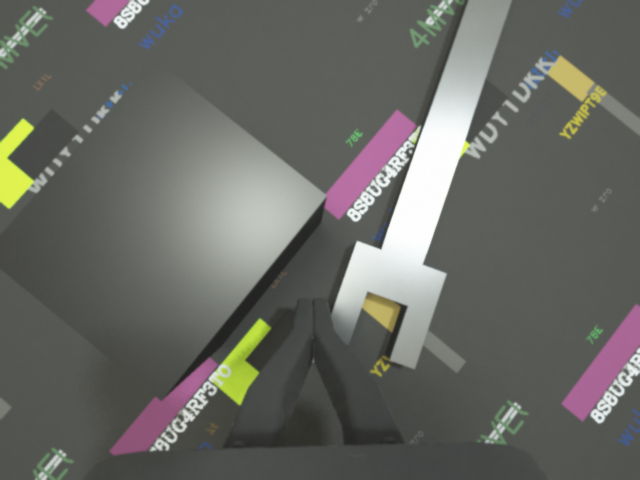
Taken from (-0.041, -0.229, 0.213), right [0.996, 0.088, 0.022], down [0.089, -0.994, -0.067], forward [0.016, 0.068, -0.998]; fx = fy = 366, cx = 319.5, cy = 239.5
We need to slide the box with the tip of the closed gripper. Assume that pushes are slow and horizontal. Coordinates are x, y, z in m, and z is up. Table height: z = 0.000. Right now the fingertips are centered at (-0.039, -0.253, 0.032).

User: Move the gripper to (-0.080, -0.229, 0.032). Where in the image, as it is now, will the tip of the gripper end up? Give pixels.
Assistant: (234, 257)

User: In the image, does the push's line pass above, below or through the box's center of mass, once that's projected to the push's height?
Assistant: Through it

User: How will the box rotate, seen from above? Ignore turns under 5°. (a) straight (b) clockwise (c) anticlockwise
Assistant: a
